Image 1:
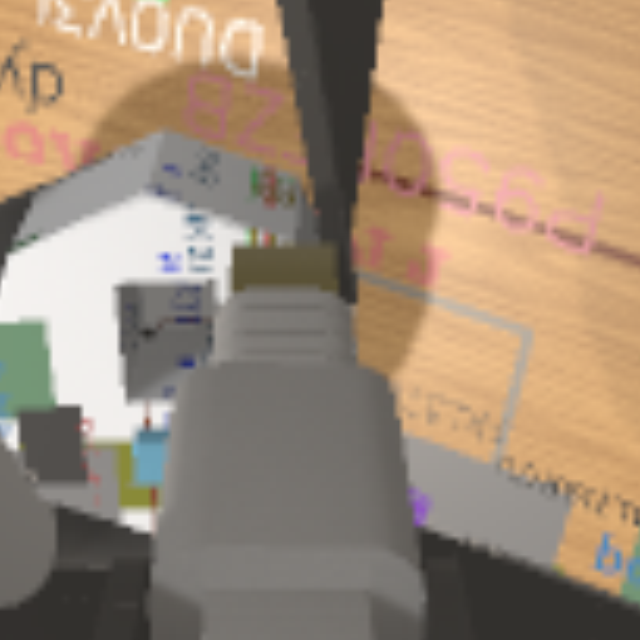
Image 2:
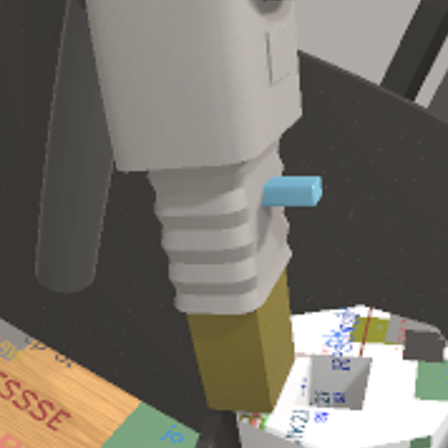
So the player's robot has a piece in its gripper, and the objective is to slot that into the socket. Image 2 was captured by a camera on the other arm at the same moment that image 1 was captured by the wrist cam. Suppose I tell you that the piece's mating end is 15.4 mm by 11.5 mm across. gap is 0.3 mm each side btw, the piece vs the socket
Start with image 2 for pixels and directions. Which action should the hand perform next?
Roll the piece 2.5 degrees counterclockwise, as seen from its rear end. Move the piece 14.5 mm right and 1.9 mm farther from the camera. Then push it straight in.
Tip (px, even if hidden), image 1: (282, 304)
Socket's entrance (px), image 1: (169, 343)
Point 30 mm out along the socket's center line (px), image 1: (146, 474)
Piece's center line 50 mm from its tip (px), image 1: (284, 536)
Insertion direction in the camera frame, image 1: [0.00, -0.61, 0.79]
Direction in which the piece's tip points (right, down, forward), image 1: [-0.02, -0.60, 0.80]
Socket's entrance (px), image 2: (335, 380)
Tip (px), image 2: (254, 384)
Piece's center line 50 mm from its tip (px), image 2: (210, 100)
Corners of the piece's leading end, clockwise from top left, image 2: (238, 359), (294, 362), (272, 414), (211, 409)
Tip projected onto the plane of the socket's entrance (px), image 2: (255, 394)
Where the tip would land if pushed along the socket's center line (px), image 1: (282, 296)
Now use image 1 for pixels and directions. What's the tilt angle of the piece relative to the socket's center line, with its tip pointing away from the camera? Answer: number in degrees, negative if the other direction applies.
1.3
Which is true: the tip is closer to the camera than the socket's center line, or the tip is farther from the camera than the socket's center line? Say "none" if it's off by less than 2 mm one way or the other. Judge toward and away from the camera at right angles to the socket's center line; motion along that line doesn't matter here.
Closer
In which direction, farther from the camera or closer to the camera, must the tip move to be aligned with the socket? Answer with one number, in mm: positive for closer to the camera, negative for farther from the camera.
-7.6
